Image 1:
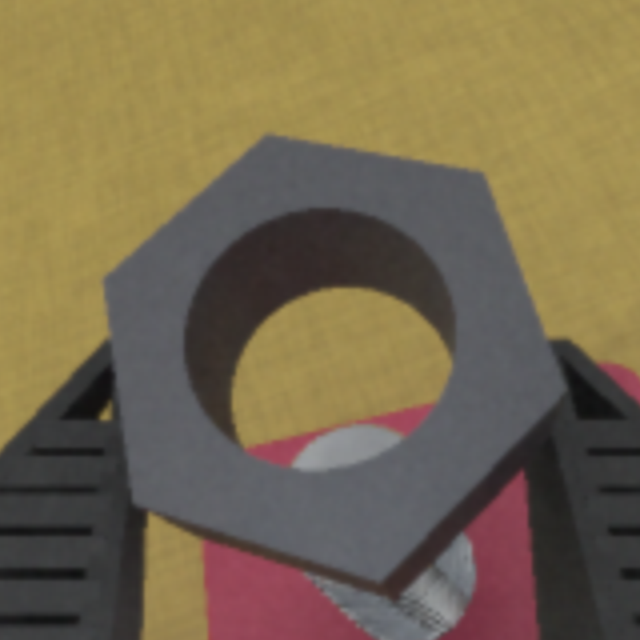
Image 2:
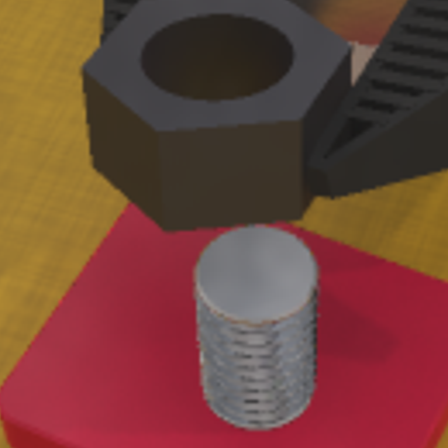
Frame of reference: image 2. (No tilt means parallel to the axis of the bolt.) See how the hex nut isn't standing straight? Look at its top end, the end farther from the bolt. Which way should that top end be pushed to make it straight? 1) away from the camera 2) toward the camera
2
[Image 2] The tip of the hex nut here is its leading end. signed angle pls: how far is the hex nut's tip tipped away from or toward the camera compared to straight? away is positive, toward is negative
-11.1°
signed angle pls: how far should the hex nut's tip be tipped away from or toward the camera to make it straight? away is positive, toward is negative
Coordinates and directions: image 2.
+11.1°
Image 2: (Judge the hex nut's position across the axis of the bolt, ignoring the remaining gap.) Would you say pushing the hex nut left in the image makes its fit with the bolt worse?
Yes
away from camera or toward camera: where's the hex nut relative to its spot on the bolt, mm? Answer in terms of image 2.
away from camera, 1.3 mm
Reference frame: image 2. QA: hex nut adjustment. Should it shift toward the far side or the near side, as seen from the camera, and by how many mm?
Near side, 1.3 mm
